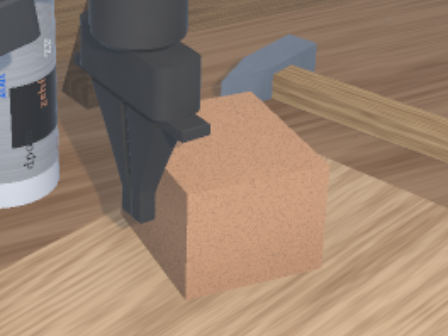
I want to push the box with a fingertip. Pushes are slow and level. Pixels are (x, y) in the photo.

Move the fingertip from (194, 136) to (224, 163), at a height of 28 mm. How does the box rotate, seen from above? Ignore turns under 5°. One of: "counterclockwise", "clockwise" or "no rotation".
clockwise
